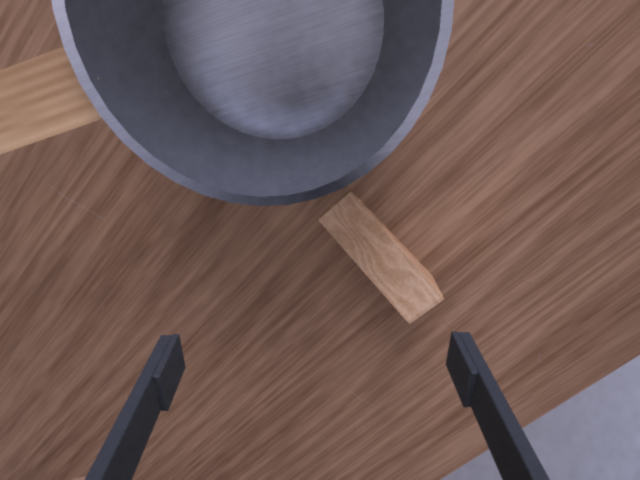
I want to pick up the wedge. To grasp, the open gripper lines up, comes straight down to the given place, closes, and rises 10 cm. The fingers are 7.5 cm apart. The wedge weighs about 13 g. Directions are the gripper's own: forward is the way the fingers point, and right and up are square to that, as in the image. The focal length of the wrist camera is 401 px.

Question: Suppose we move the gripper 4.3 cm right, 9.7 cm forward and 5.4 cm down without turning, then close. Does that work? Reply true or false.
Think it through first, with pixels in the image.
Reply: Open fingertips: (325, 306) and (458, 304)
Their height above the table: 0.9 cm
Way in: clear.
The fingers overlap it by 1.5 cm from their tips.
They meet a corner or a slope.
That's too steep for friction to hold.
Answer: false

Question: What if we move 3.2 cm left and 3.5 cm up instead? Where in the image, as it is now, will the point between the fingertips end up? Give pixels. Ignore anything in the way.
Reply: (182, 236)

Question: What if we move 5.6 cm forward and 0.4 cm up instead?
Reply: (315, 246)
